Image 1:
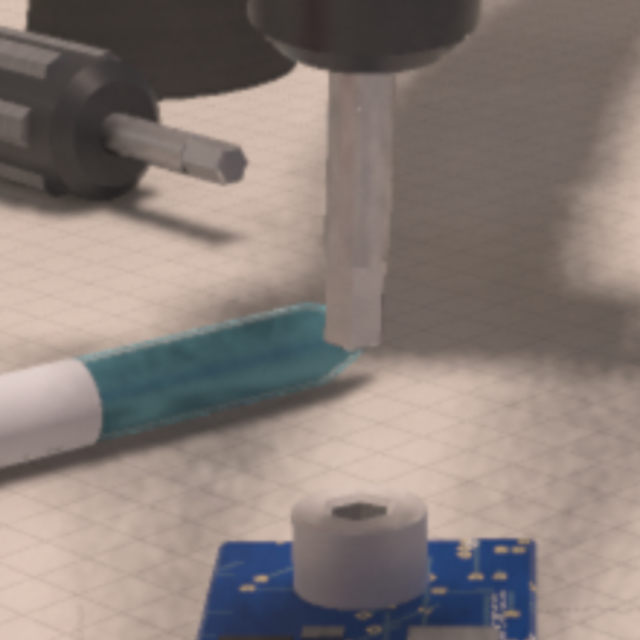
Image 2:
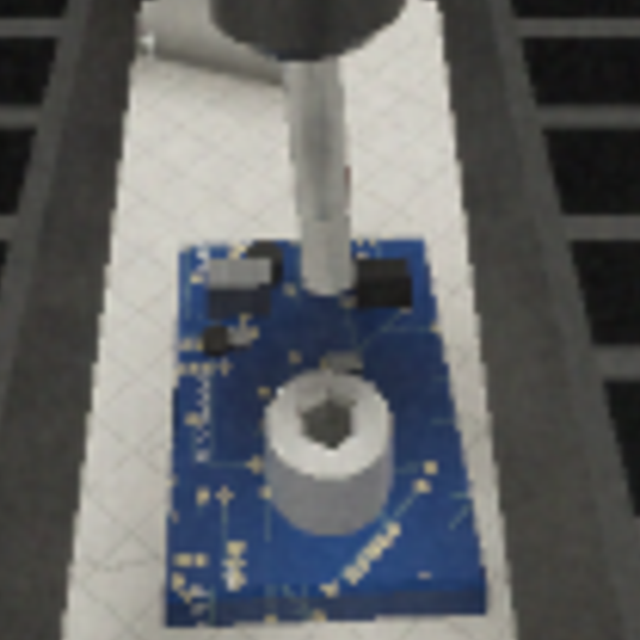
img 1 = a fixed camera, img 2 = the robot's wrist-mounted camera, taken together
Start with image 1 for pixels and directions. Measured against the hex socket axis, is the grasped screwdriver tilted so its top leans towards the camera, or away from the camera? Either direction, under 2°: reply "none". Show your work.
If it were straight, the grasped screwdriver would be seen about 73° from end-on
It's seen about 64° from end-on
Its top leans 73 - 64 = 9° towards the camera, so its leading end points away from the camera
Final answer: Towards
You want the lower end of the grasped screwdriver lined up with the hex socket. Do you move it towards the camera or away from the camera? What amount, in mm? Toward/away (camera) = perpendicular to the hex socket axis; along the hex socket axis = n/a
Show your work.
Image 1: leading end at (353, 338), hex socket at (359, 506)
Image 2: leading end at (328, 281), hex socket at (328, 419)
Let g be the gap along the axis, d the offset away from image 1's camera, and s the offset to the right in image 1
s ≈ -0.1 mm
In image 1 it looks 18.5 mm out along the axis: 0.94 g + 0.35 d = 18.5
In image 2 it looks 14.5 mm out along the axis: 0.68 g - 0.72 d - 0.09 s = 14.5
Solving: g = 20.1 mm, d = -1.1 mm
Final answer: Away, 1.1 mm
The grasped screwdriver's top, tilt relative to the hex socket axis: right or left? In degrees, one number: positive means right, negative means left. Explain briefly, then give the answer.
Leading end at (353, 338)
30 mm back along its center line: (362, 73)
If it were straight, that would be at (346, 61)
The difference has a component of 15.5 px right
At about 9.5 px/mm, that's 15.5 / 9.5 = 1.6 mm
Its top leans asin(1.6 / 30) = 3° that way, so its leading end points left
Final answer: +3
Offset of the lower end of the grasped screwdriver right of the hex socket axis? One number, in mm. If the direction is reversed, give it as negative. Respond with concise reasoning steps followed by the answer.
Leading end at (353, 338), hex socket at (359, 506)
Gap along the axis ≈ 20.1 mm
Pushed straight in, it lands at (358, 509)
Its miss has a component of 1.0 px left
Scale that way ≈ 8.7 px/mm
Offset = 1.0 / 8.7 = 0.1 mm
Final answer: -0.1
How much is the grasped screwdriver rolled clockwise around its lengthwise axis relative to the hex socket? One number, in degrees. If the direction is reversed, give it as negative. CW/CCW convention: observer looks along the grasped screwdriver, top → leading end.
+2
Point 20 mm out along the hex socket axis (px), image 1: (354, 336)
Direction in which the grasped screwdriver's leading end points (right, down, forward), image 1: [0.00, 0.78, 0.62]
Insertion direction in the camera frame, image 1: [0.05, 0.86, 0.50]
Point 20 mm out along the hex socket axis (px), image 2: (329, 288)
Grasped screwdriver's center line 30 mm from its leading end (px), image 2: (311, 51)
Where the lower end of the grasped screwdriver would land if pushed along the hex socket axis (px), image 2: (328, 412)
